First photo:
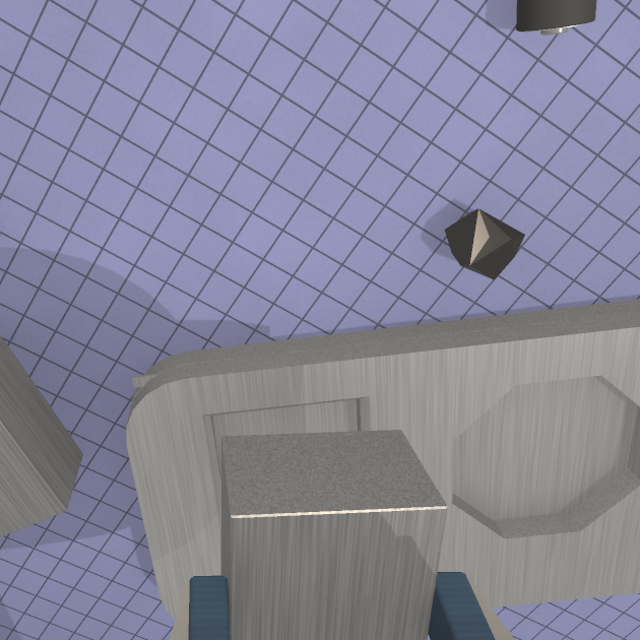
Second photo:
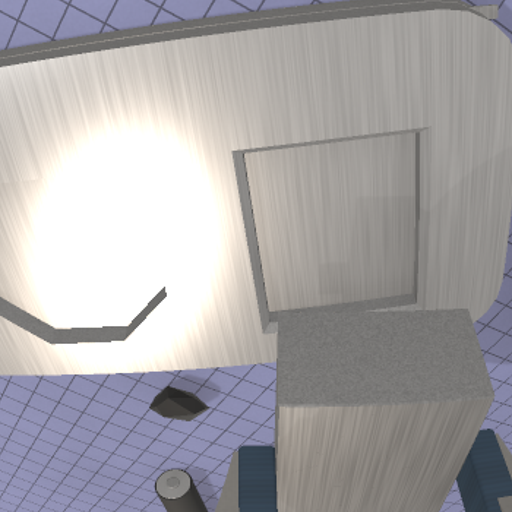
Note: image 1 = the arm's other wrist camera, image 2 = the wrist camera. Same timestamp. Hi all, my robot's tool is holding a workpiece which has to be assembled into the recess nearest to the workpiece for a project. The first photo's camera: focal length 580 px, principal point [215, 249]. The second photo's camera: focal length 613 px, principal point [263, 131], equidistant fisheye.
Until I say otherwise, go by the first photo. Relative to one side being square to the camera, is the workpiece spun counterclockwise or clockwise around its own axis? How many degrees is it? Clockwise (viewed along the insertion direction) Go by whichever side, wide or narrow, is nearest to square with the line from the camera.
14.9° clockwise

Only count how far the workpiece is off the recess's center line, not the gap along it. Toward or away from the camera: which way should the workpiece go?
Away from the camera

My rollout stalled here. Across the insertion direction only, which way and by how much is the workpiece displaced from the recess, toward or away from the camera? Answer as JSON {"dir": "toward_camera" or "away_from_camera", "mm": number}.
{"dir": "toward_camera", "mm": 17.2}

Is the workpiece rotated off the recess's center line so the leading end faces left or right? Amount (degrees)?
3.1° left

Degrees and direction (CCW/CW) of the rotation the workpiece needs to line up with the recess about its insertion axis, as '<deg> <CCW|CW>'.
7.2 CCW

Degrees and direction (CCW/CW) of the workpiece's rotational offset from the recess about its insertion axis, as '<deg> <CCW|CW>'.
7.2 CW
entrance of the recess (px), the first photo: [293, 489]
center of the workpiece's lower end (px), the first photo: [306, 528]
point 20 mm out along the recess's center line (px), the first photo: [305, 552]
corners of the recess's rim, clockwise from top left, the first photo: [210, 420], [361, 403], [367, 551], [232, 565]
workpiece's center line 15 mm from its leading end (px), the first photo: [322, 589]
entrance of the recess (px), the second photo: [340, 242]
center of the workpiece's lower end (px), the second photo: [361, 387]
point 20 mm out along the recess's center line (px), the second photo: [352, 300]
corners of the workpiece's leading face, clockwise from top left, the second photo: [278, 310], [467, 307], [422, 441], [274, 445]
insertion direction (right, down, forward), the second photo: [-0.03, -0.45, 0.89]
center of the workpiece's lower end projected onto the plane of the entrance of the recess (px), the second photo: [343, 297]
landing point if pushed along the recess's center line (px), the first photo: [288, 437]

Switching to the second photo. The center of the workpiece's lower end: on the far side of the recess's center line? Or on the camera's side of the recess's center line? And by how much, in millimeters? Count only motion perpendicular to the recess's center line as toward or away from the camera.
17.2 mm to the far side

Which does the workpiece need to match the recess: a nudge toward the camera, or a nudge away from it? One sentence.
It needs a nudge toward the camera.

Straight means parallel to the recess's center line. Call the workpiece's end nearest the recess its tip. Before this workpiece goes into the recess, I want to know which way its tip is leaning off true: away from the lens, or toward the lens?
Toward the lens

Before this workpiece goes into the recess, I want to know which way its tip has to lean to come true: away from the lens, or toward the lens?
Away from the lens
